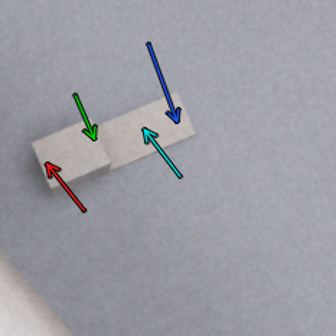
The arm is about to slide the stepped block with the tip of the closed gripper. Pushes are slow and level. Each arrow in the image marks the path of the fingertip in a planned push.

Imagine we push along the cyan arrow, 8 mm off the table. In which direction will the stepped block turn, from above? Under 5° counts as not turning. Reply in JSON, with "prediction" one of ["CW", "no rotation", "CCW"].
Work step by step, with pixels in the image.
The push goes from (180, 176) to (144, 129).
In the image, it goes mostly up.
The center of mass is at (88, 152).
The push's line passes right of the center of mass.
Pushing up, right of the center of mass, turns it counterclockwise.
Answer: {"prediction": "CCW"}
